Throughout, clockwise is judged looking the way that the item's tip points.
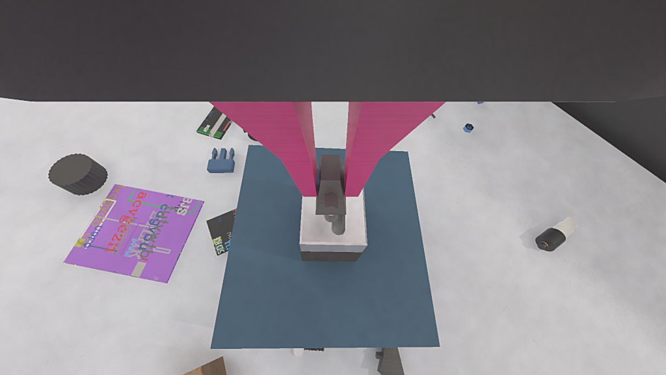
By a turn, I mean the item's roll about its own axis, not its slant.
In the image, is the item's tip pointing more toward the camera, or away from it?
Away
